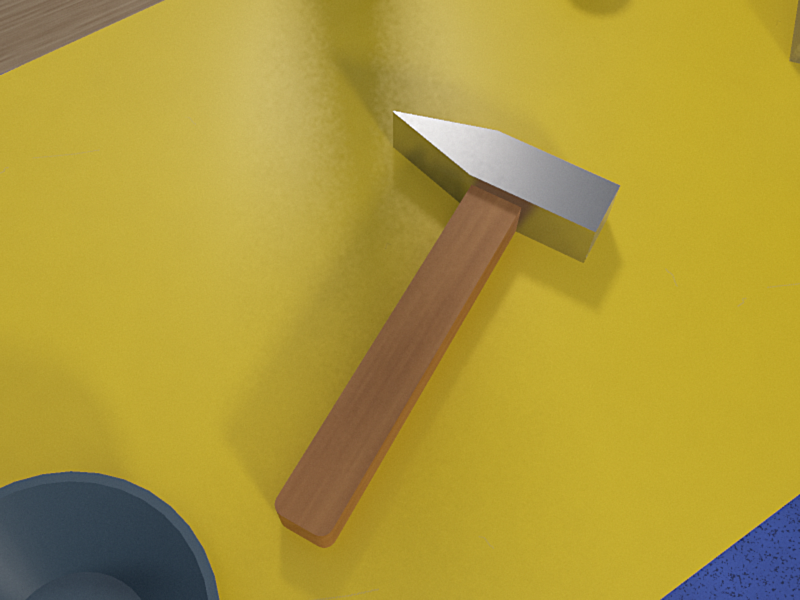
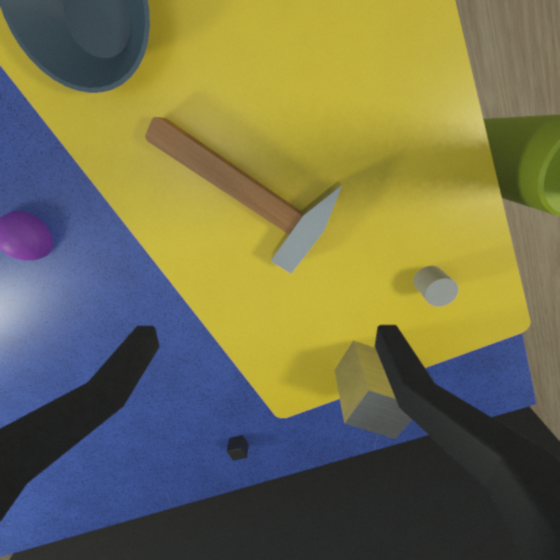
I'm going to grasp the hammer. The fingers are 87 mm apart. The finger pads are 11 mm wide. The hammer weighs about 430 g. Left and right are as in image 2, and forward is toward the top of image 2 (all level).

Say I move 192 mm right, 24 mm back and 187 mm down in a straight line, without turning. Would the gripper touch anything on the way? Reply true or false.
false
